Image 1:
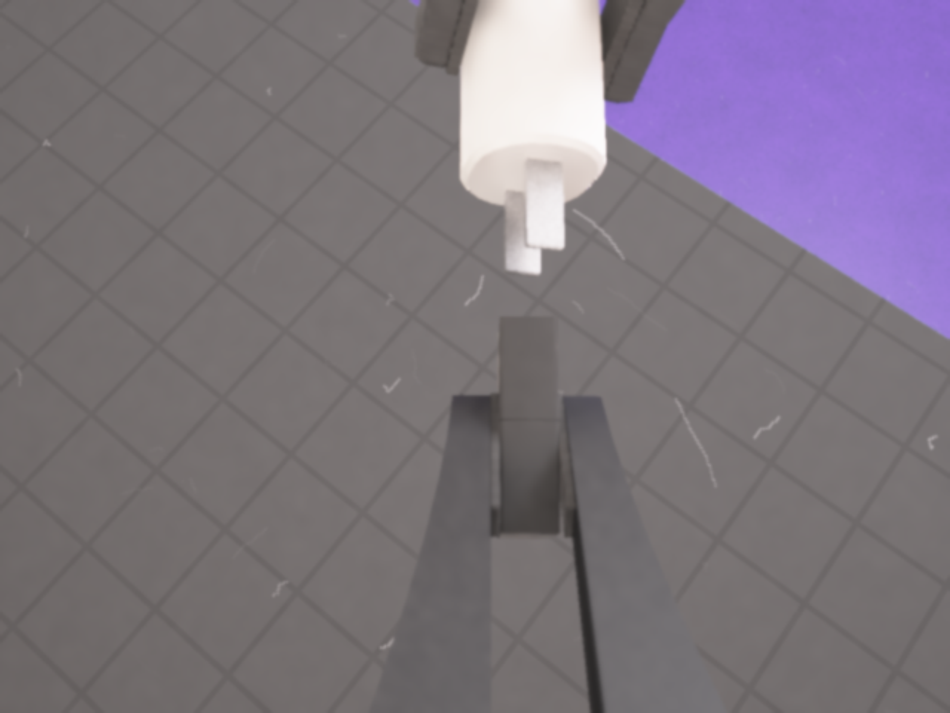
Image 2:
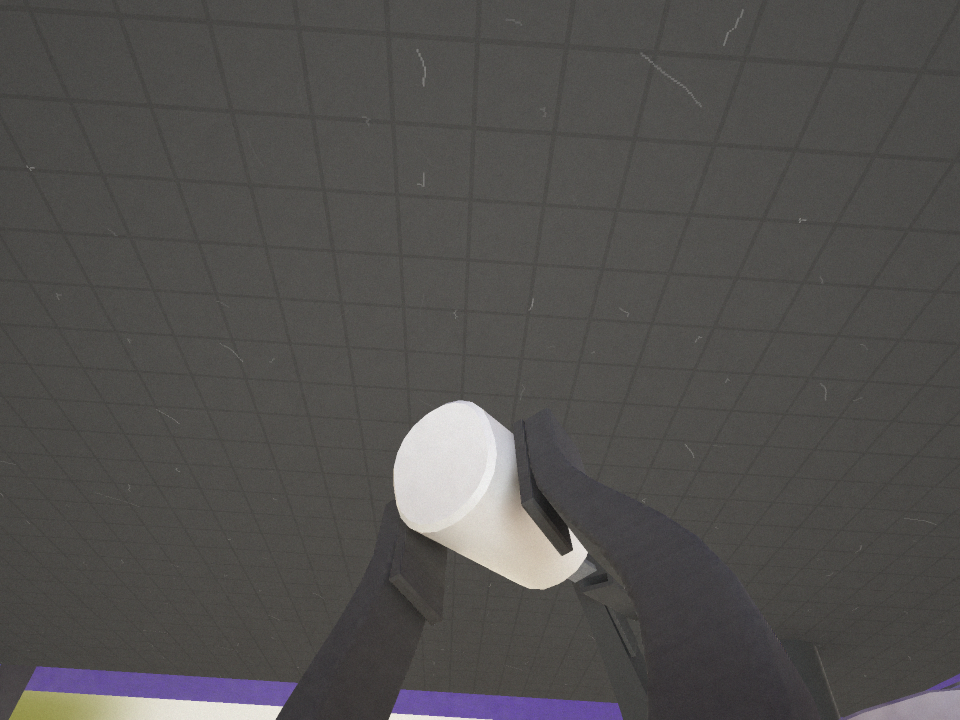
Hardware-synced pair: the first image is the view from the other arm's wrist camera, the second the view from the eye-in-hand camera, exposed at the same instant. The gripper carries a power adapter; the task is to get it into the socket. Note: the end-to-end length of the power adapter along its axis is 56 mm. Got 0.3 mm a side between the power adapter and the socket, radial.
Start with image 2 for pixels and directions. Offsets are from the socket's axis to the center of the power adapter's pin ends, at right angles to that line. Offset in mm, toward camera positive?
2.5 mm

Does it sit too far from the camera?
No.

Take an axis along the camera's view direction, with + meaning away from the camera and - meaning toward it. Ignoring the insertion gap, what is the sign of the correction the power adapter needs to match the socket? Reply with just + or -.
+

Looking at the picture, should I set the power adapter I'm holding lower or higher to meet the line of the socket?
higher

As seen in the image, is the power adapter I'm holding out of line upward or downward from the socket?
downward

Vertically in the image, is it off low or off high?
Low

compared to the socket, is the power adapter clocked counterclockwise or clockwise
counterclockwise

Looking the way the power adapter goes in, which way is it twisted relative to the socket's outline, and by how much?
Counterclockwise, 14°
